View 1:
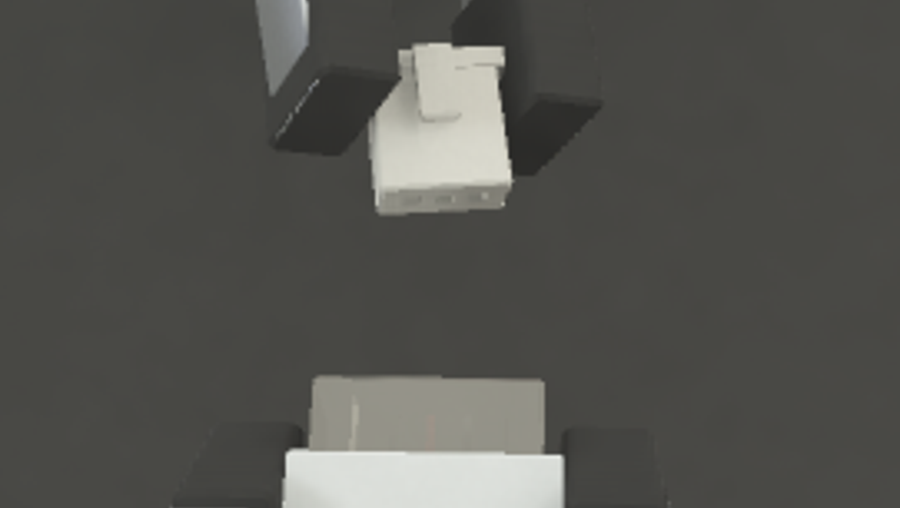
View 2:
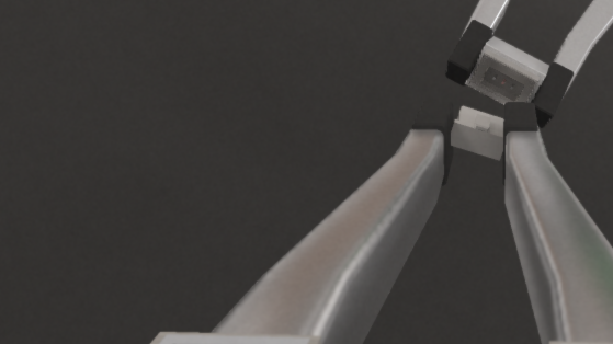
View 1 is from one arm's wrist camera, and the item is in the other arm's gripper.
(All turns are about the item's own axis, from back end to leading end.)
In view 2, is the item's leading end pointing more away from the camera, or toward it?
Away
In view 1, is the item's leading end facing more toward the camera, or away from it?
Toward
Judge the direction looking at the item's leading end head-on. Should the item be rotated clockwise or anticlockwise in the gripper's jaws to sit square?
Clockwise
